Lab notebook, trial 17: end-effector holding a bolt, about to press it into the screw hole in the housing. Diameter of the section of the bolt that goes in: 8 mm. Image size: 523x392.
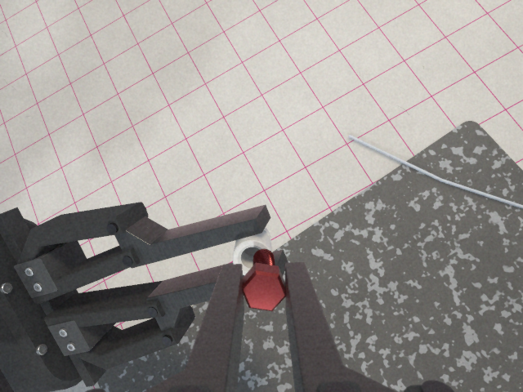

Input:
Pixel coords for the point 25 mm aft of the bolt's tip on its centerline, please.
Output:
[264, 290]
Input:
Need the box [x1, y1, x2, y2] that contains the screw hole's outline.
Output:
[240, 248, 264, 270]
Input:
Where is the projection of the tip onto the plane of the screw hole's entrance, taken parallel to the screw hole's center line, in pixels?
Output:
[263, 255]
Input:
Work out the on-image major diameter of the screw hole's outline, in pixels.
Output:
23 px
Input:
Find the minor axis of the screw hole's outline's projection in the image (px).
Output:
22 px
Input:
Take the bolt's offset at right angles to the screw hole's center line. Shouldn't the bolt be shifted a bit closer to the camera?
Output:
No
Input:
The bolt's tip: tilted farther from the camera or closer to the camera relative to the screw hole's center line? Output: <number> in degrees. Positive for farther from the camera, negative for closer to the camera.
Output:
0
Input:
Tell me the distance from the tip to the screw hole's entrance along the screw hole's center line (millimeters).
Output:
3 mm
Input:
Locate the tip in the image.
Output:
[263, 258]
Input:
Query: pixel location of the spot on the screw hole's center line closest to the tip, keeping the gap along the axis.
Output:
[252, 261]
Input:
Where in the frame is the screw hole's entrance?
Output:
[252, 259]
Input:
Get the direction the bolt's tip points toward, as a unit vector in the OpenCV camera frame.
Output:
[0.00, -0.22, 0.97]
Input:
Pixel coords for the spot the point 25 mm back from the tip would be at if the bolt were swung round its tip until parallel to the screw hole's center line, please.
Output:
[264, 290]
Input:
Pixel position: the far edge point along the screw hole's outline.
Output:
[252, 270]
